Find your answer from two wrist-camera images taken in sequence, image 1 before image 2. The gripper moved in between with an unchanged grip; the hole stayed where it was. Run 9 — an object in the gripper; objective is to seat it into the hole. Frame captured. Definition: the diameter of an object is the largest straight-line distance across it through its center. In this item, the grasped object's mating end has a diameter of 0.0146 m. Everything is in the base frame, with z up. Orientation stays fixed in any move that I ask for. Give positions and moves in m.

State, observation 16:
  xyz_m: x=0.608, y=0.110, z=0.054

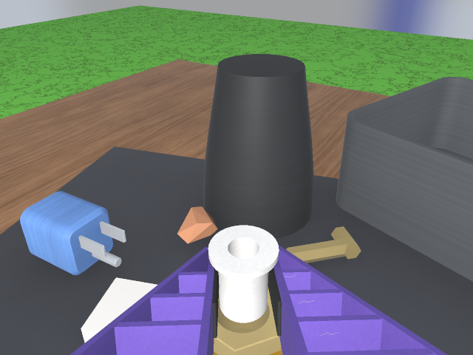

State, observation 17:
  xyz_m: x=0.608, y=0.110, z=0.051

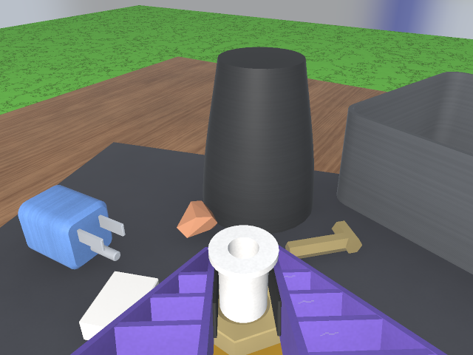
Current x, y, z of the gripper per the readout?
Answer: x=0.608, y=0.110, z=0.051

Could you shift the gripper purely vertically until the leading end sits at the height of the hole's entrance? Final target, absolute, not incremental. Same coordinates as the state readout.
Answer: x=0.608, y=0.110, z=0.045
